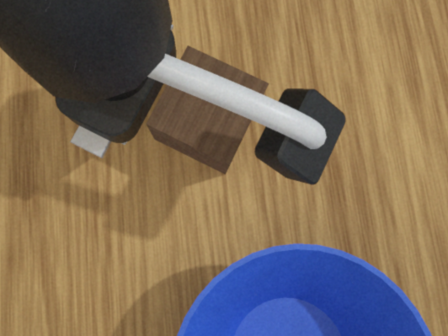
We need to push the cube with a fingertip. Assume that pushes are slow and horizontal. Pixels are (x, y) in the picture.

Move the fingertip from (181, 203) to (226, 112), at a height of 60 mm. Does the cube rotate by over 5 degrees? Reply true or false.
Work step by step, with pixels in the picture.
In the picture, it goes mostly up.
The center of mass is at (207, 113). Projected to the push's height, it's at (208, 104).
The push's line passes right of the center of mass.
Pushing up, right of the center of mass, turns it counterclockwise.
Answer: true
